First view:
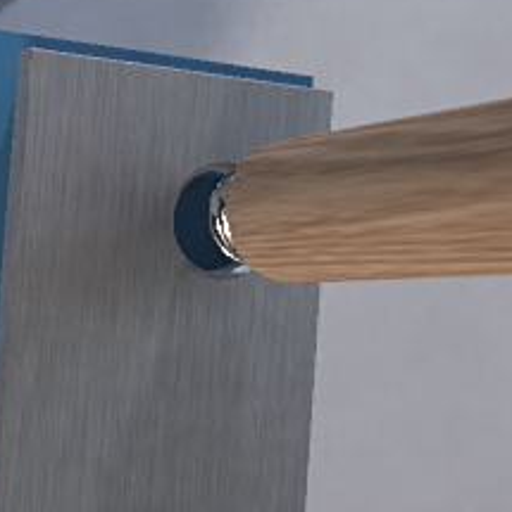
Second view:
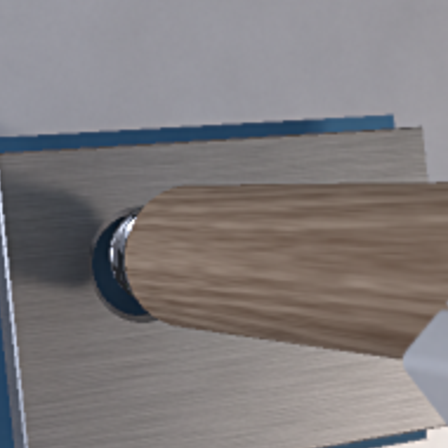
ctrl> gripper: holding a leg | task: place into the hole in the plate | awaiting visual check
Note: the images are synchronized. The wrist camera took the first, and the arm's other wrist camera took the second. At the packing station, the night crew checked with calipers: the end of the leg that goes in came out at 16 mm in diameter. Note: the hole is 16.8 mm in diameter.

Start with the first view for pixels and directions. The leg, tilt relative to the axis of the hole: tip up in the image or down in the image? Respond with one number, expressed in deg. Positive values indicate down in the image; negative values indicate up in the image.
3.3
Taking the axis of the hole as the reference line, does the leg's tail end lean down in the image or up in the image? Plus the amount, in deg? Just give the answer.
Up, 3.3°
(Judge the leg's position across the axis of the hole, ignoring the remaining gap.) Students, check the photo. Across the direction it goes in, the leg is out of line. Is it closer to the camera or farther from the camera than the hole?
Farther
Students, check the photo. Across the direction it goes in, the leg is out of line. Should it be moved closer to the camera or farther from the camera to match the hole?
Closer
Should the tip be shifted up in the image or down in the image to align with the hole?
Down
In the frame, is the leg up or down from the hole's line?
It's up from the line in the frame.
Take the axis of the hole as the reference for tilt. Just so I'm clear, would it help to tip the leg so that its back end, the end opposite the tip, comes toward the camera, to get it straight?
No
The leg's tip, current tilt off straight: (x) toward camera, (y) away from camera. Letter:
y
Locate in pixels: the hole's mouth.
[222, 221]
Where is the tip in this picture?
[251, 215]
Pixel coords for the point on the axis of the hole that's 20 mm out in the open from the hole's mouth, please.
[289, 223]
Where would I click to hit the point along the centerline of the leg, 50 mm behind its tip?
[434, 195]
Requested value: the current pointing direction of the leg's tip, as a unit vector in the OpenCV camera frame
[-0.36, 0.08, 0.93]
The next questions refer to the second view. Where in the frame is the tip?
[153, 254]
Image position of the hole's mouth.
[141, 264]
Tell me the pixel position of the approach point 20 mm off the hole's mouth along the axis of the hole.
[202, 257]
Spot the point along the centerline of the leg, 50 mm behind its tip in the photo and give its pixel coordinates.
[326, 265]
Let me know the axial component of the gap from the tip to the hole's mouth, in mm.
6.6 mm
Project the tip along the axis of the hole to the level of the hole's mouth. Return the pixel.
[135, 256]
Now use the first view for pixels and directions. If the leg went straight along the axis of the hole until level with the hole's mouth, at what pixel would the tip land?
[230, 215]
